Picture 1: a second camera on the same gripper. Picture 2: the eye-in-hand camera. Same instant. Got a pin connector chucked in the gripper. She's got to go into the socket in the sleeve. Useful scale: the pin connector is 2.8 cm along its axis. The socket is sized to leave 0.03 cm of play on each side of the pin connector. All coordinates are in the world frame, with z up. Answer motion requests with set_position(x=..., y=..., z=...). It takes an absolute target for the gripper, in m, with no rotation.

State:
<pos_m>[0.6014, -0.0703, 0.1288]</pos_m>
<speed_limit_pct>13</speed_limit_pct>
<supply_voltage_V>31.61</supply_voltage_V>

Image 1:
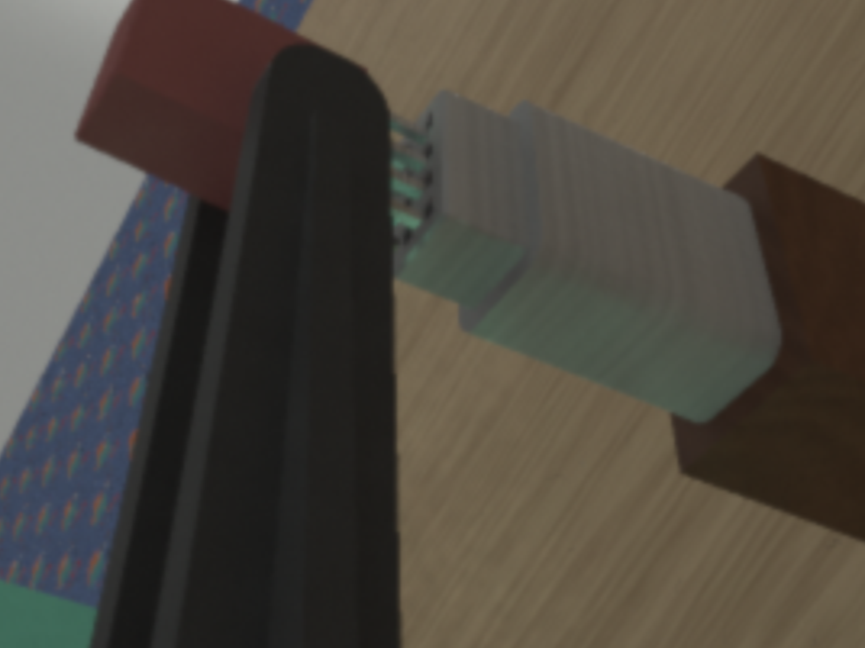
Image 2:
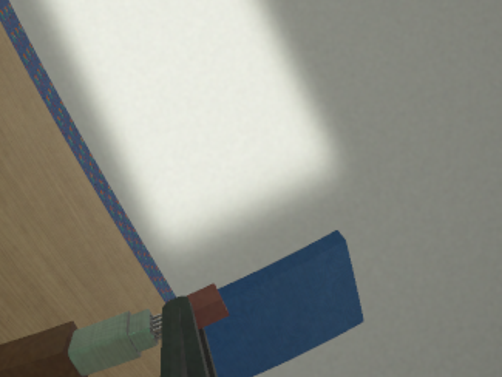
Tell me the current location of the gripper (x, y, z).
[0.6014, -0.0703, 0.1288]
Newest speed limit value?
13%
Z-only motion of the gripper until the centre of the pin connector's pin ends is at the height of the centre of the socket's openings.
set_position(x=0.6014, y=-0.0703, z=0.1282)
